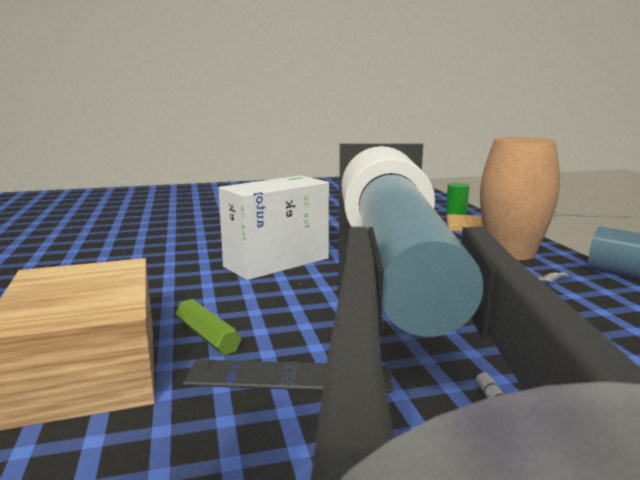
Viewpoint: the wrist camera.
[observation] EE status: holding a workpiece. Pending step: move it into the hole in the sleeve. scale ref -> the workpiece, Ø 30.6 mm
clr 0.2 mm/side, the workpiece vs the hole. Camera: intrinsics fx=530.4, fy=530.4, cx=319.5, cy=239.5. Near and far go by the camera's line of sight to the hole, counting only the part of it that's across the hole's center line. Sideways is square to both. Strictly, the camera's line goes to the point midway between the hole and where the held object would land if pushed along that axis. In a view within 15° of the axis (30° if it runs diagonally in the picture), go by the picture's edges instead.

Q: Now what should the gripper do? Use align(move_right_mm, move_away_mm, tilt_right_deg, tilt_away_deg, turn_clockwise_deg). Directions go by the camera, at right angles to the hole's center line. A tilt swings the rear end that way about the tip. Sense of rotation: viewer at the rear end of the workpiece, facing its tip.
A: align(0.0, 0.0, 0, 0, 0)
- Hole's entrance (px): (389, 204)
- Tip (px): (390, 205)
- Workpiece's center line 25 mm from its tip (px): (397, 219)
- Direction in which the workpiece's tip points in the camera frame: [0.01, -0.30, 0.95]
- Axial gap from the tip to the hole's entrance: 3.5 mm
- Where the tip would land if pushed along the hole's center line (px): (389, 204)
